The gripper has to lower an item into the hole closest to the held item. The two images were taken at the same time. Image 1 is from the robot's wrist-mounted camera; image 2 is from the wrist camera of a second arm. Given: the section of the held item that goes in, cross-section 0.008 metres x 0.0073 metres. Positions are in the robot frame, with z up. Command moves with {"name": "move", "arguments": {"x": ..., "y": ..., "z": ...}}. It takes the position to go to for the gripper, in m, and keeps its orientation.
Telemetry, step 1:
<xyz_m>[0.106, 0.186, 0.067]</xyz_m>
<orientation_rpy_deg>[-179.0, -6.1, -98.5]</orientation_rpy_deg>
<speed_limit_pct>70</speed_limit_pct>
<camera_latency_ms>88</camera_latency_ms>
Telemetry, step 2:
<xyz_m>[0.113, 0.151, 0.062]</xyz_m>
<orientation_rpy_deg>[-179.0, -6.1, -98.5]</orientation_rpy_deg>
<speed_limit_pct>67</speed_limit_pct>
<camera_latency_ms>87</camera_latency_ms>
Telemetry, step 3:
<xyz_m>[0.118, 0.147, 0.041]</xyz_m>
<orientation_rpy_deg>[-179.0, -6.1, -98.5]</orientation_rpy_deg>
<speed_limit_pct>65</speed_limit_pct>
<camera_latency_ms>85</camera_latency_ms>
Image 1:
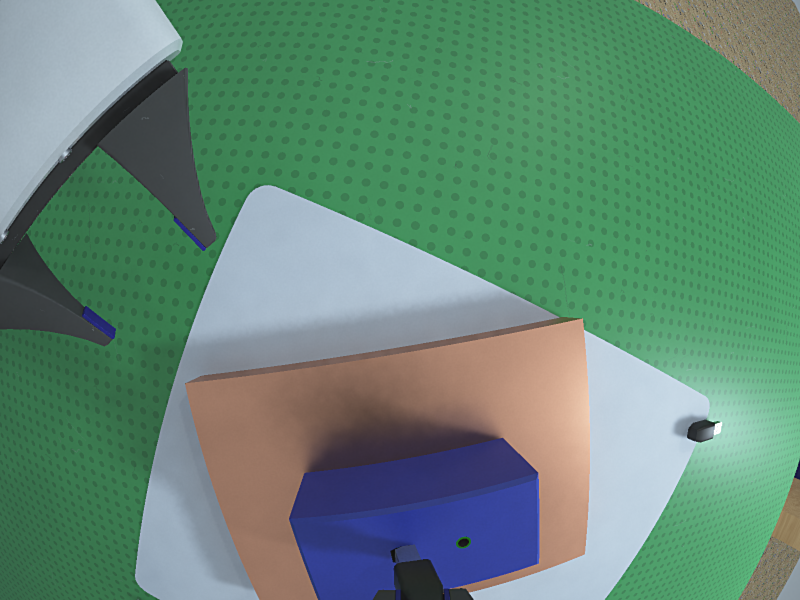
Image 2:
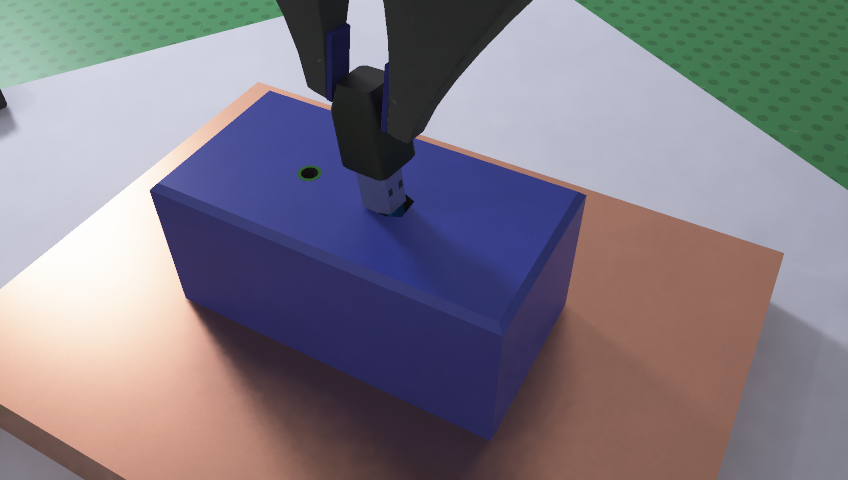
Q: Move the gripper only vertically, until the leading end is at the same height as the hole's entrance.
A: {"name": "move", "arguments": {"x": 0.118, "y": 0.147, "z": 0.040}}

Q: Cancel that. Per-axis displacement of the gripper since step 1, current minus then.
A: [0.012, -0.039, -0.026]
